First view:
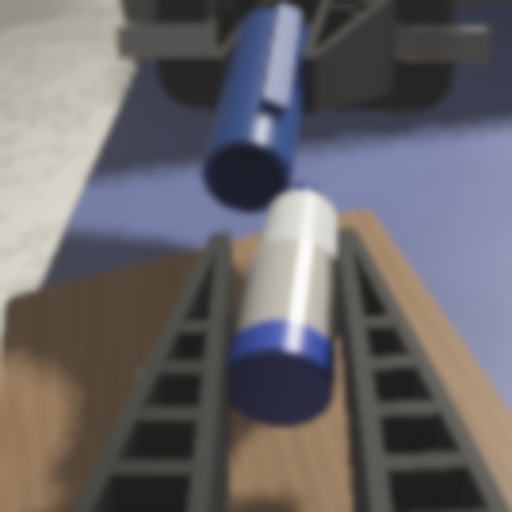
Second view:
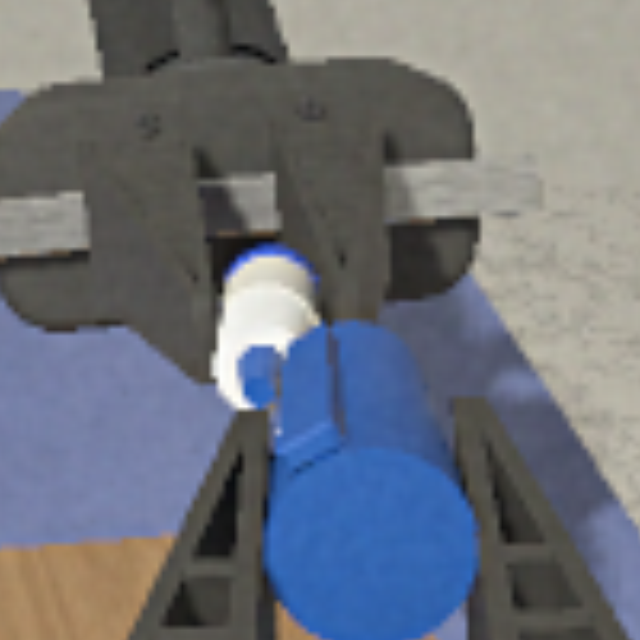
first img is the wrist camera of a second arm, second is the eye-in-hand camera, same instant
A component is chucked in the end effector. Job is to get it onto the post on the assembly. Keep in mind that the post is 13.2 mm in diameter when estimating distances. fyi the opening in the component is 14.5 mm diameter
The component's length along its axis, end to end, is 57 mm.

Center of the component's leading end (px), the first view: (246, 178)
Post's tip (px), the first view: (305, 190)
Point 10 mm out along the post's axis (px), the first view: (309, 162)
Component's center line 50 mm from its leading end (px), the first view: (269, 54)
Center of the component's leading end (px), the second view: (353, 392)
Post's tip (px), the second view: (258, 392)
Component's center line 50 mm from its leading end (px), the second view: (368, 524)
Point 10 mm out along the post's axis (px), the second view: (255, 419)
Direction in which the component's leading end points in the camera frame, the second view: [0.08, -0.26, 0.96]
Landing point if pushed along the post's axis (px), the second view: (352, 385)
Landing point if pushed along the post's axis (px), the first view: (244, 187)

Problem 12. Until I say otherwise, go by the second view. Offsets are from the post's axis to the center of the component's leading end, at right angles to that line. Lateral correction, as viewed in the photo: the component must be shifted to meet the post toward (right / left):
Left

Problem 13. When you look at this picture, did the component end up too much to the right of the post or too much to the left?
right

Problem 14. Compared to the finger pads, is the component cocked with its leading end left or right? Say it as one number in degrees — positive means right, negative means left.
-1

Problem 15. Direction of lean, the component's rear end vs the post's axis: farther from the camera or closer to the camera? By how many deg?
Closer, 4 deg

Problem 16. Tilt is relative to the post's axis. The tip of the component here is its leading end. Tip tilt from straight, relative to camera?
4° away from the camera.

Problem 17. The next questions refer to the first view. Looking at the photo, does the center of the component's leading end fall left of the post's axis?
Yes

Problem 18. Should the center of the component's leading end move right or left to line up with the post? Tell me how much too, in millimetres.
Right, 11 mm
